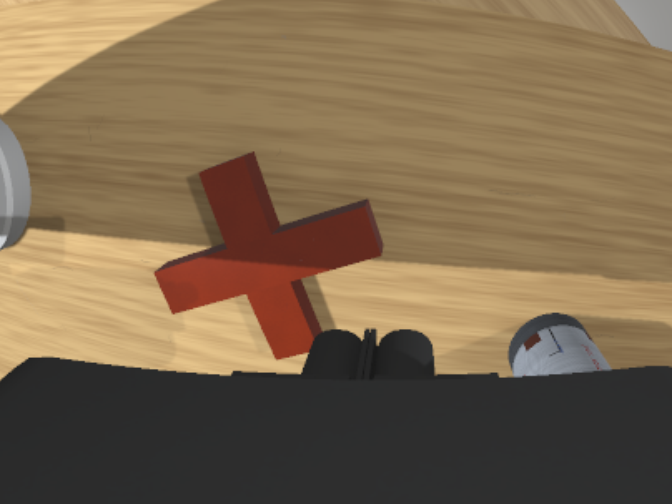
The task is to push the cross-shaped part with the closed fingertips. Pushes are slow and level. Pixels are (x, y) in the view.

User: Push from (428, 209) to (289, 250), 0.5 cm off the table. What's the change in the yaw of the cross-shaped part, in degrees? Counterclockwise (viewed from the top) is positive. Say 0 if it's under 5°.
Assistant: 0
